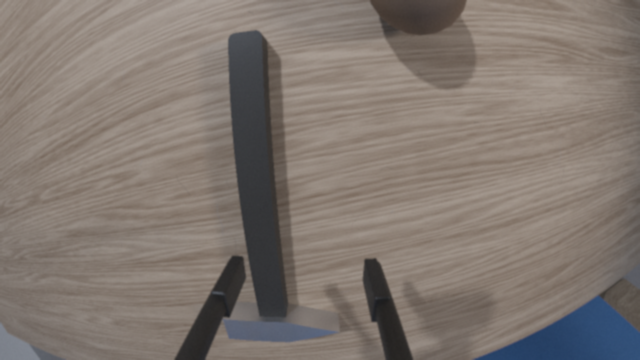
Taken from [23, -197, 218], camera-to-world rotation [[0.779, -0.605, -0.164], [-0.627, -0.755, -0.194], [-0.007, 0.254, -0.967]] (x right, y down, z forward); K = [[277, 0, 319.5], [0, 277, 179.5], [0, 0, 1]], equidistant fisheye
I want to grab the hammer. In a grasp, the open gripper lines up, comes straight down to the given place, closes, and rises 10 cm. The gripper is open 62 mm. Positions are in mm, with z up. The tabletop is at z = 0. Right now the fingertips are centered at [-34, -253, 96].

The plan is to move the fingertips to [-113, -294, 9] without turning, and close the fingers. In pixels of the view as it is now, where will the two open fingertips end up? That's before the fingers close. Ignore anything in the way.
[241, 287] and [306, 290]

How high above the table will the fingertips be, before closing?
9 mm

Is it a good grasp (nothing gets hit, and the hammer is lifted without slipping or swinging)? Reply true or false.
true
